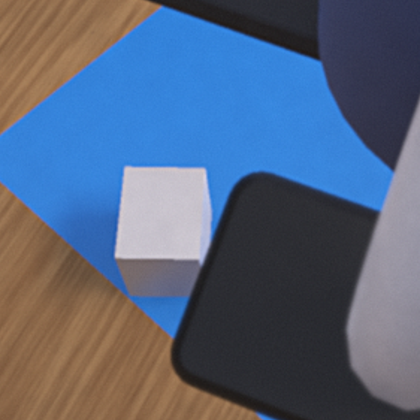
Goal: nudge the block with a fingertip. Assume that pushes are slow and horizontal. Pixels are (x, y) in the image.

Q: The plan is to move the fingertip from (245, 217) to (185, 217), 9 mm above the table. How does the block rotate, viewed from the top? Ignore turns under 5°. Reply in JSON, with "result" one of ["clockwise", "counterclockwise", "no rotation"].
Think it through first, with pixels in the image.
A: In the image, it goes mostly left.
The center of mass is at (166, 233). Projected to the push's height, it's at (169, 245).
The push's line passes above the center of mass.
Pushing left, above the center of mass, turns it counterclockwise.
Answer: {"result": "counterclockwise"}
